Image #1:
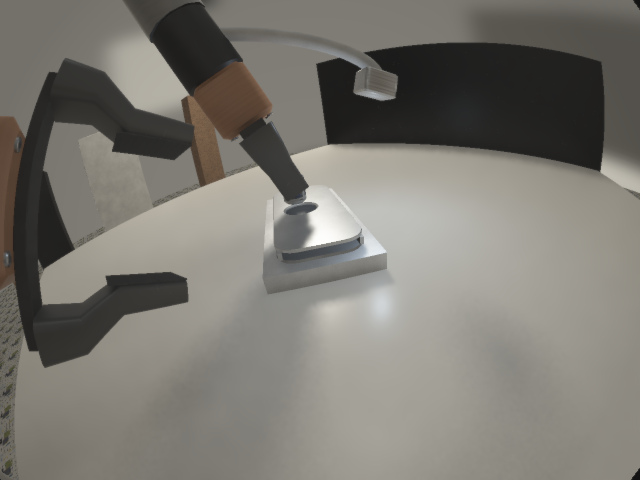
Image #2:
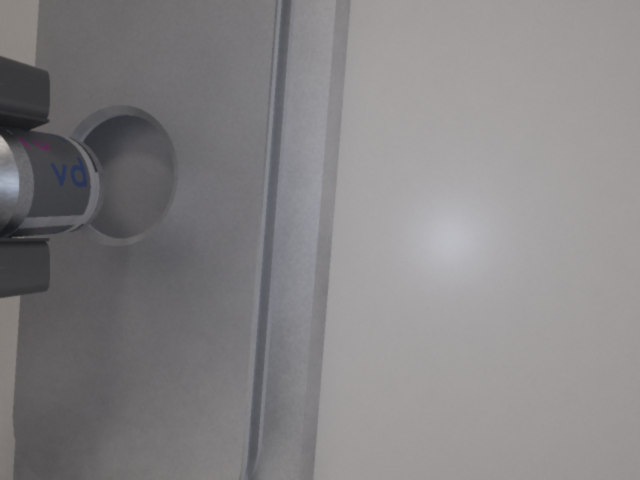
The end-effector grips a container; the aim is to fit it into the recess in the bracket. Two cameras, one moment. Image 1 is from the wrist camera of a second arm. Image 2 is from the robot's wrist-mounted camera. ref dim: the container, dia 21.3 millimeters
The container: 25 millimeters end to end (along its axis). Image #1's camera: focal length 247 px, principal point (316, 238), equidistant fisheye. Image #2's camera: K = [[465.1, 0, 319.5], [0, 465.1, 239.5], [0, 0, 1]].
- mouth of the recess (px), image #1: (300, 208)
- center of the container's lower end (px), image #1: (295, 201)
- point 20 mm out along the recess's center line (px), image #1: (297, 188)
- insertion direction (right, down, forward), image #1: [0.14, 0.88, 0.45]
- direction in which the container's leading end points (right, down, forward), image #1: [0.10, 0.85, 0.52]
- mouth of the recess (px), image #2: (116, 175)
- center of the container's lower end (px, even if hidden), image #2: (71, 185)
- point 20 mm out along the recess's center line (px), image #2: (47, 162)
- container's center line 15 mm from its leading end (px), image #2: (12, 182)
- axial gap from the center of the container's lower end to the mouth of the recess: 9 mm
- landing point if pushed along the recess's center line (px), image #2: (101, 189)
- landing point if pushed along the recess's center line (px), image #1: (297, 210)
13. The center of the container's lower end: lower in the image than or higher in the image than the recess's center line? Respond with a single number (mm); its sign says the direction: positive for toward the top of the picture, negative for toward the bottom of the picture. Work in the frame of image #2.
-4
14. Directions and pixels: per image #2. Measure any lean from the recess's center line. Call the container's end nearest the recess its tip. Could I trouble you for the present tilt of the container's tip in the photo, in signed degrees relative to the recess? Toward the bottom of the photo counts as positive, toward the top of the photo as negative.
-4.7°
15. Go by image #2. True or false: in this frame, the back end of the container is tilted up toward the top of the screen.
False
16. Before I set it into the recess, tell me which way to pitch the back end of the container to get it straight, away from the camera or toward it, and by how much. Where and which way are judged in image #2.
Away from the camera by 1.6°
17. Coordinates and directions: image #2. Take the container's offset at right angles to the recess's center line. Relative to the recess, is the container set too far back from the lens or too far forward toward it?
Too far back from the lens, 4 mm.
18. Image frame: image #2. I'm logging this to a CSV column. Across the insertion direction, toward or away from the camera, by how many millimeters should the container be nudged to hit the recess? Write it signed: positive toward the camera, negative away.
4
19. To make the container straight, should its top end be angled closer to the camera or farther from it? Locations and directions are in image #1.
It should be angled farther from the camera.
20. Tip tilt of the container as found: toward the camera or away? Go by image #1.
As found, the tip is tilted 4.8° away from the camera.
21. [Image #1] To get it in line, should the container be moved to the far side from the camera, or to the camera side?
To the far side from the camera, 4 mm.
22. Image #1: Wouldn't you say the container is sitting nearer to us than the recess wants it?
Yes
